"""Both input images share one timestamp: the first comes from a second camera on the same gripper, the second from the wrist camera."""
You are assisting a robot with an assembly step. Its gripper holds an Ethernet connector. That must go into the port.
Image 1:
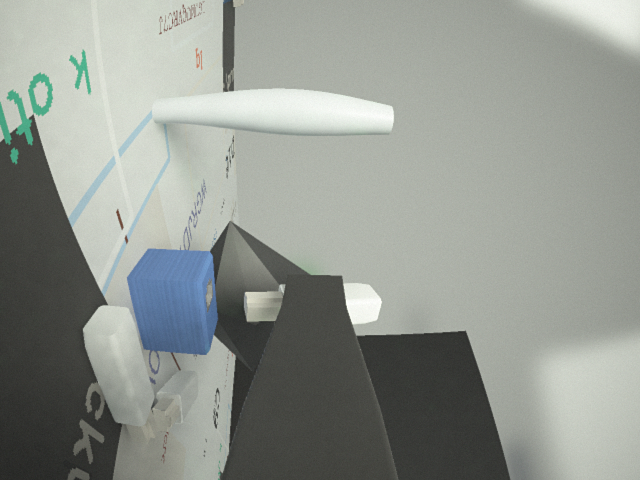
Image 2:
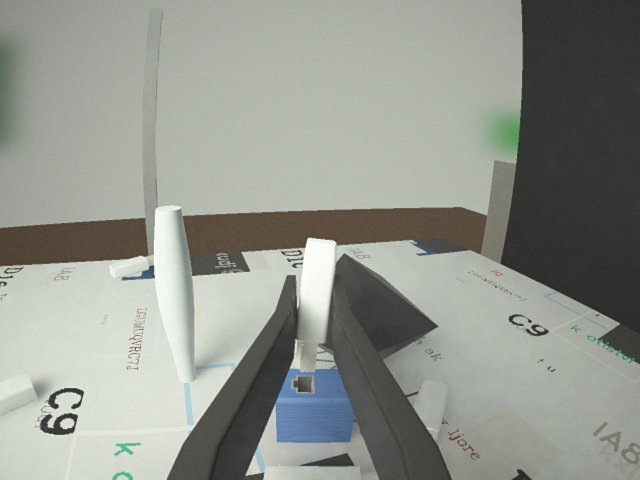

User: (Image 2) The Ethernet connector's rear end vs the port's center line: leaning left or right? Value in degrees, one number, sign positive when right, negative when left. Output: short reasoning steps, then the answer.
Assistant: Tip at [307, 366]
50 mm back along its center line: [319, 256]
If it were straight, that would be at [311, 262]
The difference has a component of 8.4 px right
At about 2.5 px/mm, that's 8.4 / 2.5 = 3.4 mm
Its rear end leans asin(3.4 / 50) = 4° that way, so its tip points left
So: 4
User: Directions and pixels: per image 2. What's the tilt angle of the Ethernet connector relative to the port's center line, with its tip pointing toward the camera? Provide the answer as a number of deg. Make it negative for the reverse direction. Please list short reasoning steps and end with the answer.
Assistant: If it were straight, the Ethernet connector would be seen about 53° from end-on
It's seen about 64° from end-on
Its rear end leans 64 - 53 = 11° away from the camera, so its tip points toward the camera
So: 11
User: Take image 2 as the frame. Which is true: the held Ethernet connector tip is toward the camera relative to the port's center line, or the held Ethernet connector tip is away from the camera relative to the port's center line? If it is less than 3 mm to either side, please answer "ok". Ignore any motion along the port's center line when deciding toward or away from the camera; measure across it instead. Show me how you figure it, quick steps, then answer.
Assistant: Image 2: tip at [307, 366], port at [305, 384]
Image 1: tip at [245, 306], port at [209, 295]
Let g be the gap along the axis, d the offset away from image 2's camera, and s the offset to the right in image 2
s ≈ 0.6 mm
In image 2 it looks 8.2 mm out along the axis: 0.76 g + 0.65 d = 8.2
In image 1 it looks 14.8 mm out along the axis: 0.98 g + 0.17 d + 0.1 s = 14.8
Solving: g = 16.1 mm, d = -6.2 mm
So: toward
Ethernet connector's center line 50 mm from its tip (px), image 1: [358, 303]
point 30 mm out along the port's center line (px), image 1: [279, 298]
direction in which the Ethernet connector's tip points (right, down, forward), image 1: [-0.95, -0.02, -0.31]
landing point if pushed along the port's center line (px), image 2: [306, 392]
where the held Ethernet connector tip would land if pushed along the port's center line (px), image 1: [206, 304]
